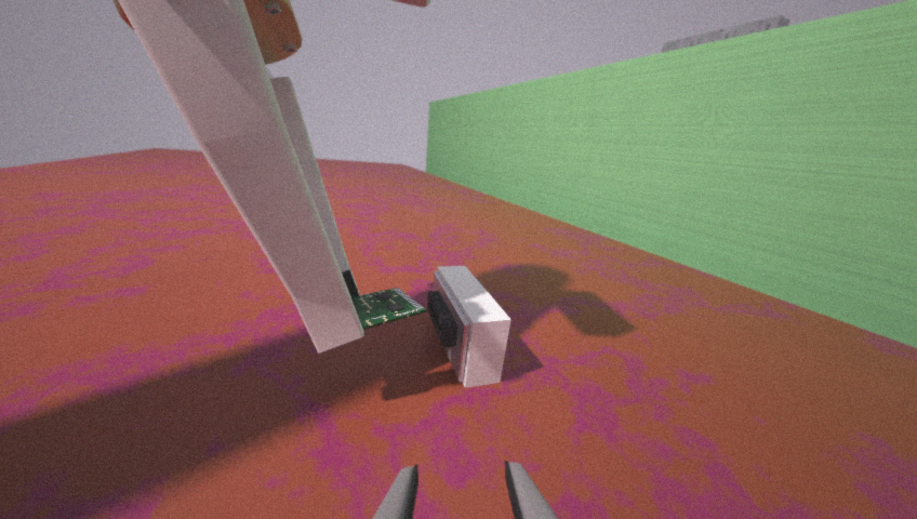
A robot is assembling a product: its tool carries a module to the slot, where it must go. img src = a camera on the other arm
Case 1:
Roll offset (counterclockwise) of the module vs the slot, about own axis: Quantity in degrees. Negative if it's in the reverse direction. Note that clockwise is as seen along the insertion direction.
0
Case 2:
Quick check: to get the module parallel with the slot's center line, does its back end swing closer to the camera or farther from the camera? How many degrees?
farther, 20 deg
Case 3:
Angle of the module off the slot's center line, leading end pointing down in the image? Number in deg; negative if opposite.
-10
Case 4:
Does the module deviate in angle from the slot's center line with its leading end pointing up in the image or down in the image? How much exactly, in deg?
up, 10 deg
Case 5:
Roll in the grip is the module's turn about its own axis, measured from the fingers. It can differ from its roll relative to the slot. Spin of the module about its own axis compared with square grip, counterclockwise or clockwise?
clockwise
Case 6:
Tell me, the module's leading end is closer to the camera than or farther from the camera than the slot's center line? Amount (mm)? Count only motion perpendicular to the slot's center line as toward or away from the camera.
Unclear from this view: probably between 12.0 mm closer and 0.0 mm. A closer look or another angle would help.
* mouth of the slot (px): [435, 317]
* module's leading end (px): [411, 298]
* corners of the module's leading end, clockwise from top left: [397, 287], [426, 309], [426, 312], [397, 289]
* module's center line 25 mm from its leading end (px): [369, 309]
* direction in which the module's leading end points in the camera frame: [0.77, -0.13, 0.63]
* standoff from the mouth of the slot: 14.5 mm
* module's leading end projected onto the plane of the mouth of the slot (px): [436, 297]
